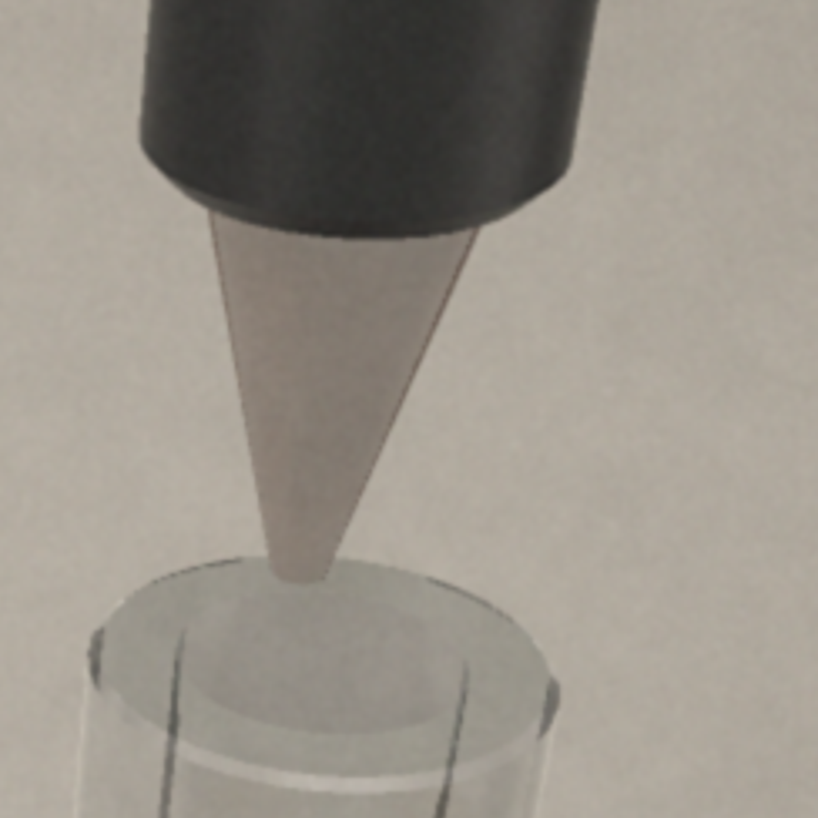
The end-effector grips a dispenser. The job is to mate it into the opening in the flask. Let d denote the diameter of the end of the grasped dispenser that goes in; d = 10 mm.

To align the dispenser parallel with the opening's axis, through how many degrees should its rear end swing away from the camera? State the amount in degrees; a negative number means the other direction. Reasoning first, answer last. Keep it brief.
If it were straight, the dispenser would be seen about 62° from end-on
It's seen about 62° from end-on
Its rear end leans 62 - 62 = 0°
Answer: 0

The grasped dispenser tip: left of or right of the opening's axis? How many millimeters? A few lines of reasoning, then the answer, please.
Tip at (298, 571), opening at (321, 659)
Gap along the axis ≈ 4.3 mm
Pushed straight in, it lands at (285, 671)
Its miss has a component of 34.5 px left
Scale that way ≈ 26.83 px/mm
Offset = 34.5 / 26.83 = 1.3 mm
Answer: Left, 1.3 mm

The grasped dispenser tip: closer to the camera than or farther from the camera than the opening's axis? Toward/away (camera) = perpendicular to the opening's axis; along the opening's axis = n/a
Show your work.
Tip at (298, 571), opening at (321, 659)
Gap along the axis ≈ 4.3 mm
Pushed straight in, it lands at (285, 671)
Its miss has a component of 16.3 px closer to the camera
Scale that way ≈ 13.0 px/mm
Offset = 16.3 / 13.0 = 1.3 mm
Answer: Closer

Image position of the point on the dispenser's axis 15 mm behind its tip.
(347, 180)

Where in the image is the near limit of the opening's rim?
(312, 732)

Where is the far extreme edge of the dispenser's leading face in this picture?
(300, 559)

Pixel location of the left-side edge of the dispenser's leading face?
(271, 568)

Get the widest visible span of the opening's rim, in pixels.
292 px

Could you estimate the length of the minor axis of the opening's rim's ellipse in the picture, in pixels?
141 px

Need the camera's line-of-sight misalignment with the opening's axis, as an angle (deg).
61°

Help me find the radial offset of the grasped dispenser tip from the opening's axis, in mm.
1.8 mm
